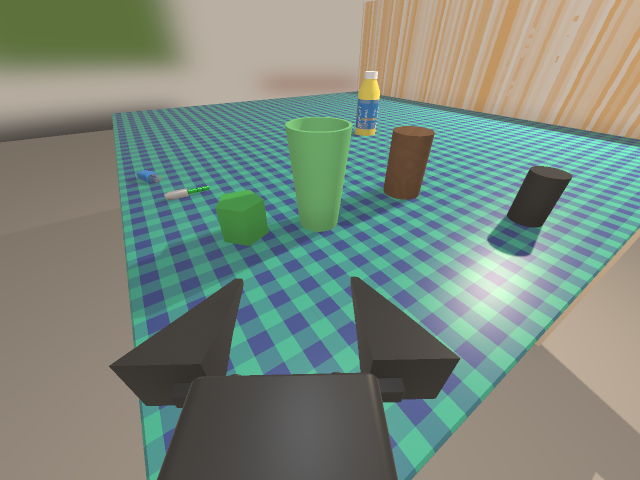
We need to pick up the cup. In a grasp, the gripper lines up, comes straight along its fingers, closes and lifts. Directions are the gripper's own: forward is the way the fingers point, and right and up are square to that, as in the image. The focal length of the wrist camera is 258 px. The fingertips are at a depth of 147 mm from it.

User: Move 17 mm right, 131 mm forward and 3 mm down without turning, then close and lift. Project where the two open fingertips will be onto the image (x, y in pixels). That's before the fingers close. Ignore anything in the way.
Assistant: (289, 186) and (351, 185)

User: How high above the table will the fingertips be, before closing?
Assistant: 65 mm

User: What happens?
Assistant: The fingers miss it, and close on air.

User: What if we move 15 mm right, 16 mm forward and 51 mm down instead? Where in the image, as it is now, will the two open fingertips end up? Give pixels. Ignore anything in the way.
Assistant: (280, 314) and (363, 312)

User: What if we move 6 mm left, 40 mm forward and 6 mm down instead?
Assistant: (248, 245) and (335, 244)
